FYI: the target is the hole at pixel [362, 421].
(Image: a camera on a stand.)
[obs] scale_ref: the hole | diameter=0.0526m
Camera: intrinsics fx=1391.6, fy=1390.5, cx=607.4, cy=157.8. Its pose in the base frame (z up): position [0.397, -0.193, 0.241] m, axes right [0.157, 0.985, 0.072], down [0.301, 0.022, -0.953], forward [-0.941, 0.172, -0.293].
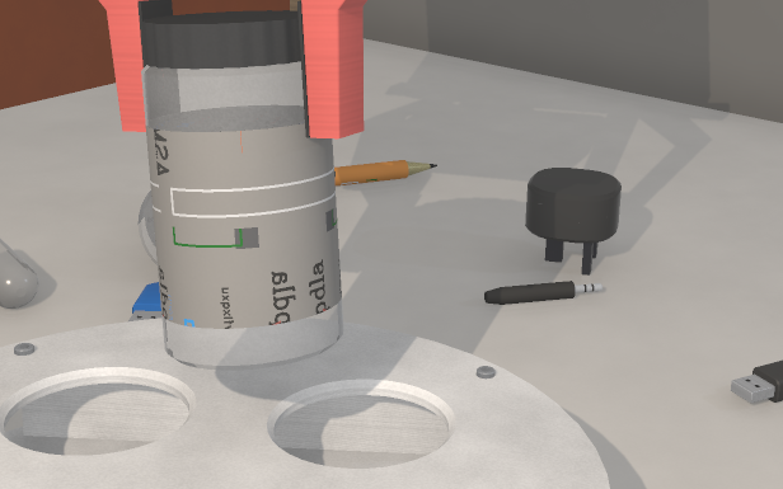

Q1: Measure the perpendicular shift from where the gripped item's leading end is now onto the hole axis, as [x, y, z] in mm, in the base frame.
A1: [2.8, 31.6, 0.0]

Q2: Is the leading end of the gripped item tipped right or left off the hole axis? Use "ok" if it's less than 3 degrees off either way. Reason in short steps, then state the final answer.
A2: Leading end at (255, 344)
50 mm back along its center line: (243, 178)
If it were straight, that would be at (255, 184)
The difference has a component of 12.8 px left
At about 3.58 px/mm, that's 12.8 / 3.58 = 3.6 mm
Its rear end leans asin(3.6 / 50) = 4° that way, so its leading end points right
So: right

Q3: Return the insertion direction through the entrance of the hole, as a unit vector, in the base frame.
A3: [0.00, 0.00, -1.00]

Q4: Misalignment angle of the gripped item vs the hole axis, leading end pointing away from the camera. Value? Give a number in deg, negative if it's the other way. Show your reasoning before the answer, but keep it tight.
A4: If it were straight, the gripped item would be seen about 65° from end-on
It's seen about 73° from end-on
Its rear end leans 73 - 65 = 8° away from the camera, so its leading end points towards the camera
So: -8
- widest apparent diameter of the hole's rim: 175 px
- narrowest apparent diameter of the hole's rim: 83 px
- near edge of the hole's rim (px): (365, 464)
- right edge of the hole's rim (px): (448, 418)
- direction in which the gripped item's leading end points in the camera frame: [0.03, 0.98, 0.18]
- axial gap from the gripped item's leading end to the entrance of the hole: 24.3 mm
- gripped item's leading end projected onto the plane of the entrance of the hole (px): (256, 417)
